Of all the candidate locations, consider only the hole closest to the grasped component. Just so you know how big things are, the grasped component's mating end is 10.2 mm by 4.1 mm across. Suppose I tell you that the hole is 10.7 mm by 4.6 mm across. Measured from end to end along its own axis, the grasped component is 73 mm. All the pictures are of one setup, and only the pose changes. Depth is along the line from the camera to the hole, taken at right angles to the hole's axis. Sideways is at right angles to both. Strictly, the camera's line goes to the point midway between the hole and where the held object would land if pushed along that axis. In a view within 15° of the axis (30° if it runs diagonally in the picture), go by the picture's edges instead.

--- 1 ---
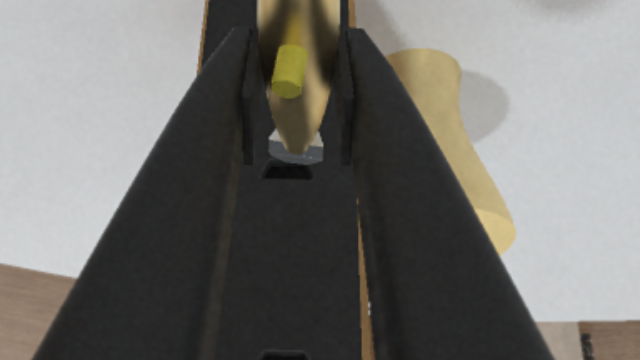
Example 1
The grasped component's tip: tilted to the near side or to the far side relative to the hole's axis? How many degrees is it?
0°
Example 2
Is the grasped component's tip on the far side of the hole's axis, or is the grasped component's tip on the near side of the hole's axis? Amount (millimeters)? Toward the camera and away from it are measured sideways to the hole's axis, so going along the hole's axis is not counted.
far side, 0.2 mm
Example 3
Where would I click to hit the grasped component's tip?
(297, 159)
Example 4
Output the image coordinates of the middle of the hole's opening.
(287, 168)
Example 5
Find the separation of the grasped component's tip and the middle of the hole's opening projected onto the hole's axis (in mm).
3.2 mm

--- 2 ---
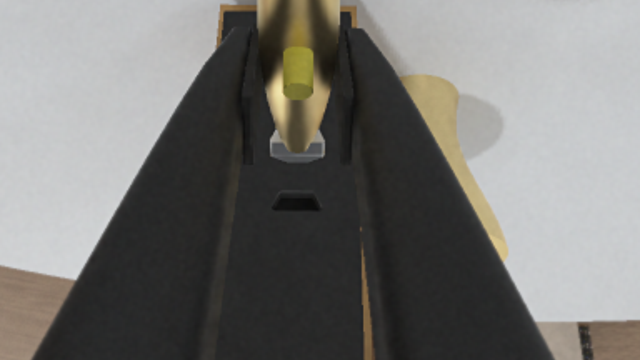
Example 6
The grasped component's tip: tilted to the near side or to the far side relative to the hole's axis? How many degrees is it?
0°
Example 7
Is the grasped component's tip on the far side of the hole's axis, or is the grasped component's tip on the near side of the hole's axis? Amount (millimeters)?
0.0 mm
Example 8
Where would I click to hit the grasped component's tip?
(297, 158)
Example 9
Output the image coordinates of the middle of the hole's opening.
(296, 200)
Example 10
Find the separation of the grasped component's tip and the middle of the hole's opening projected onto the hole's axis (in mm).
19.0 mm

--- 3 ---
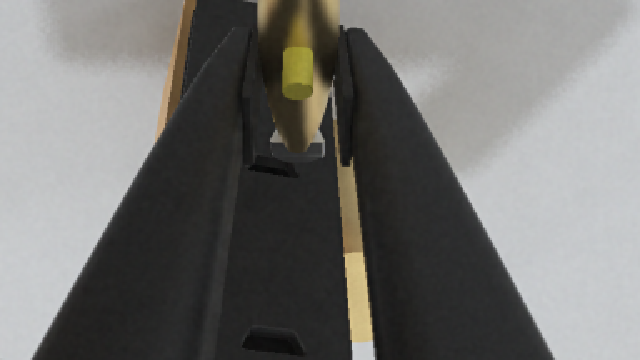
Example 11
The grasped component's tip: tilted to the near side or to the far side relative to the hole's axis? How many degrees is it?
far side, 17°
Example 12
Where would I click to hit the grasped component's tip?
(297, 158)
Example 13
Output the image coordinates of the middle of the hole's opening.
(273, 164)
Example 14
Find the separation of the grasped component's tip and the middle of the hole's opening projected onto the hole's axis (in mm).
4.1 mm

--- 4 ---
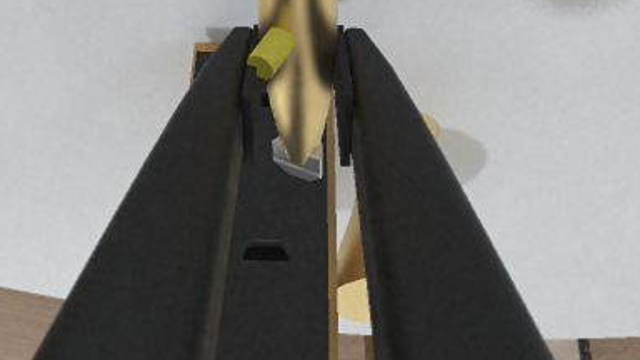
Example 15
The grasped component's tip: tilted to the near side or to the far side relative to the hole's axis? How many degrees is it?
near side, 8°
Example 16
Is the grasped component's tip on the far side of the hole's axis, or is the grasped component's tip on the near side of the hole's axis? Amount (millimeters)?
far side, 5.7 mm
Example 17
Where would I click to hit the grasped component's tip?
(301, 174)
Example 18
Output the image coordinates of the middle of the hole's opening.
(264, 250)
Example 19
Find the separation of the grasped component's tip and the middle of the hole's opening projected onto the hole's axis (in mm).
24.3 mm

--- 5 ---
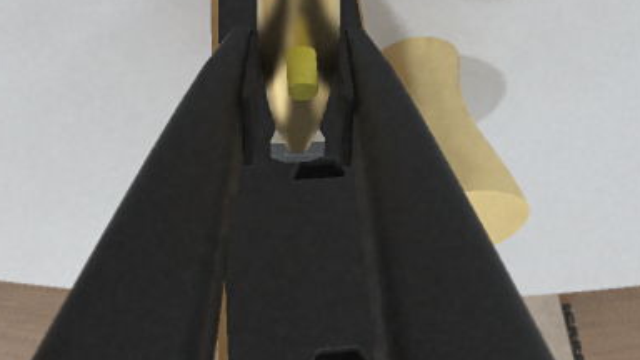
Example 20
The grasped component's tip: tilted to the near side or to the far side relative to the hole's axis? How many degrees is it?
0°
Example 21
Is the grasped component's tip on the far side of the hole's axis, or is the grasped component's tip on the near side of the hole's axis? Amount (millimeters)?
near side, 0.4 mm
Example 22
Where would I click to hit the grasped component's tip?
(297, 158)
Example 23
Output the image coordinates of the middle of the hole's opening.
(318, 167)
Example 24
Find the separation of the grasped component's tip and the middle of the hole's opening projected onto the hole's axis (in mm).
4.3 mm

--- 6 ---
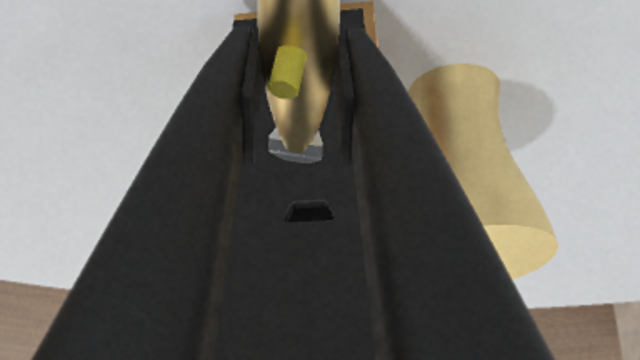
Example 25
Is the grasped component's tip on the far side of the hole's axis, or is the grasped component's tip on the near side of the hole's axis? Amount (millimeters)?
far side, 4.6 mm
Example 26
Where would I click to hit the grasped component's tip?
(297, 158)
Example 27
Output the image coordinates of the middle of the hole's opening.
(308, 211)
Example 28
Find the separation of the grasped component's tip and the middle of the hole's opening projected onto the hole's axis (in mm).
14.8 mm

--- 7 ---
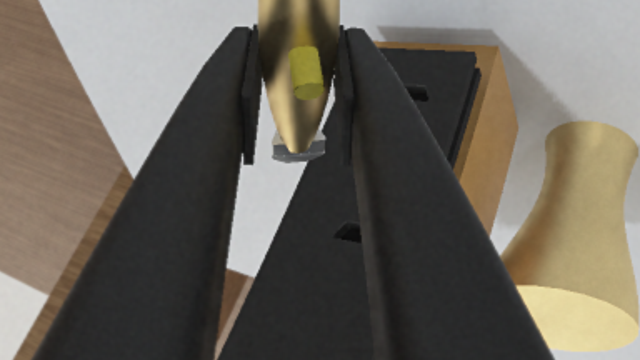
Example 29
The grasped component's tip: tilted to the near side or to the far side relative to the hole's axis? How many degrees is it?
far side, 15°
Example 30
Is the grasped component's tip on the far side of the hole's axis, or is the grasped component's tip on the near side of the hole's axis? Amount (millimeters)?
far side, 2.7 mm
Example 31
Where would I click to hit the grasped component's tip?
(297, 158)
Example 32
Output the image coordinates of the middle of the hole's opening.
(357, 232)
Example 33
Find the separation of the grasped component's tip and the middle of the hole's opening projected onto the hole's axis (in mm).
29.2 mm

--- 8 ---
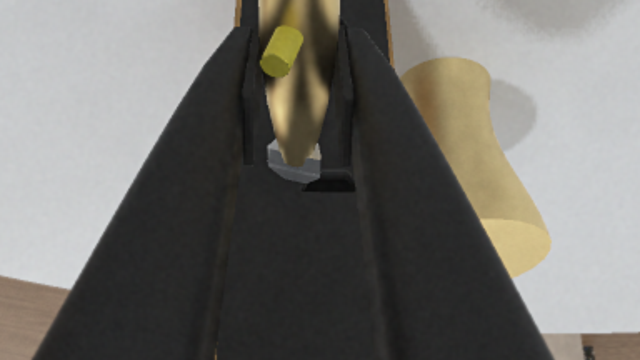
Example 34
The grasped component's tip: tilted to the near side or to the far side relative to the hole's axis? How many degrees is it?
near side, 8°
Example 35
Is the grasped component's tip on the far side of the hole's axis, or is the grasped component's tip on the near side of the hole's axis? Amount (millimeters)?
far side, 0.3 mm
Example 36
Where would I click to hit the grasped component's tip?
(296, 177)
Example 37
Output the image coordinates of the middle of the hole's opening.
(329, 181)
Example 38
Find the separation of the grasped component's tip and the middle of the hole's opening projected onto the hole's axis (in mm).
0.3 mm
